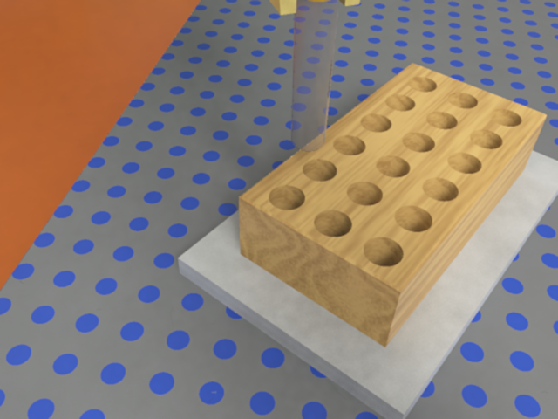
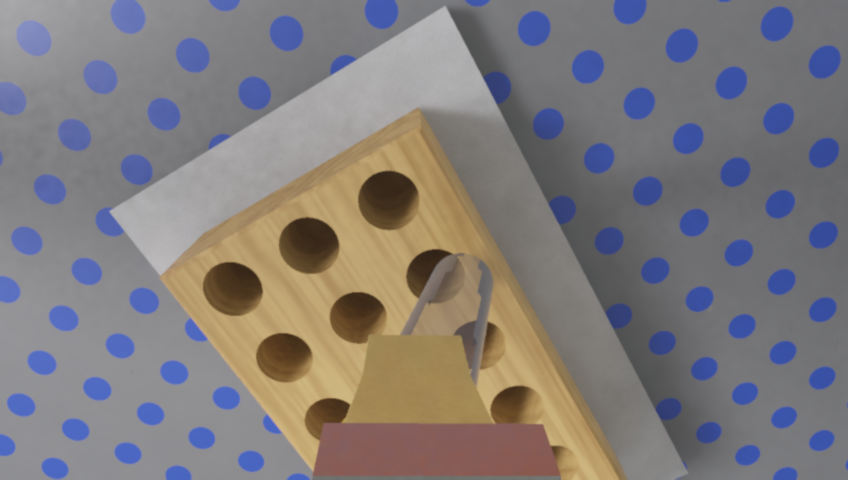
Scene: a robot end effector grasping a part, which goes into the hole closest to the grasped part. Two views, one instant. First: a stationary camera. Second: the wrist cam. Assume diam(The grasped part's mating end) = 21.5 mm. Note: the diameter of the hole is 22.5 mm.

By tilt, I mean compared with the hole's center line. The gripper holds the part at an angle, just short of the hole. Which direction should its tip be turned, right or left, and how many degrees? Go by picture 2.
Left, 9.4 degrees
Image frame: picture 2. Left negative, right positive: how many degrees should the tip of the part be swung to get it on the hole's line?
-9.4°
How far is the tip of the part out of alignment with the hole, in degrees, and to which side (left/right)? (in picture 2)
9.4 degrees, right
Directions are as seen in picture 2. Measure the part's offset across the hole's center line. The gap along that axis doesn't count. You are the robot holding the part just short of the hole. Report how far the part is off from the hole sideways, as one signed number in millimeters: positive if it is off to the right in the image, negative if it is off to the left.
+9.3 mm
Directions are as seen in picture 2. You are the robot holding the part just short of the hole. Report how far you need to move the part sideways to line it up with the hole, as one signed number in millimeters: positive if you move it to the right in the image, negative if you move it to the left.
-9.3 mm
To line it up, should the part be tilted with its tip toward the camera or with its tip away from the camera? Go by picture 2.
Tilt it 7.5° with its tip toward the camera.
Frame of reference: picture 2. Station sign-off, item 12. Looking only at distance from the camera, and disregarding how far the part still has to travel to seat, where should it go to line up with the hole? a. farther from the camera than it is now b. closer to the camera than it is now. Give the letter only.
a
